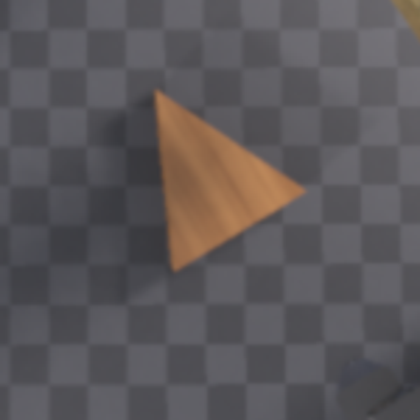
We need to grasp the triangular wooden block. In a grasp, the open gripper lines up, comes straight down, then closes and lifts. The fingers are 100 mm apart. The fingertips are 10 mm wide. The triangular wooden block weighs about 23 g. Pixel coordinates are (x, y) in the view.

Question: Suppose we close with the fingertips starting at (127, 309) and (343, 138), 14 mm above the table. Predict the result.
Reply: It's held firmly, and lifts cleanly.
